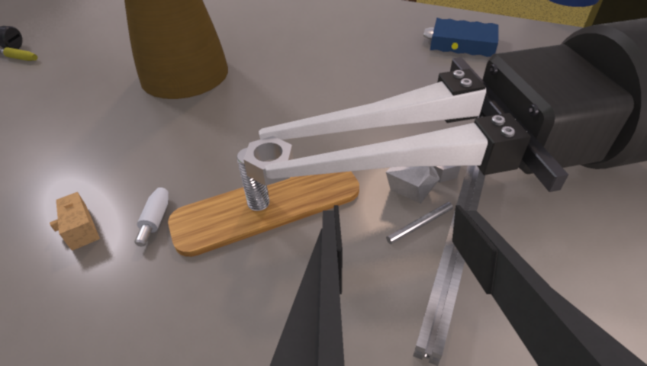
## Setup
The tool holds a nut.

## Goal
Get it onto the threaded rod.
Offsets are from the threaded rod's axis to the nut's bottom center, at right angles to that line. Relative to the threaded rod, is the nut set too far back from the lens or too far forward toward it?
Too far forward toward the lens, 12.3 mm.
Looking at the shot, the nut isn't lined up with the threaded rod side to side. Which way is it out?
Right
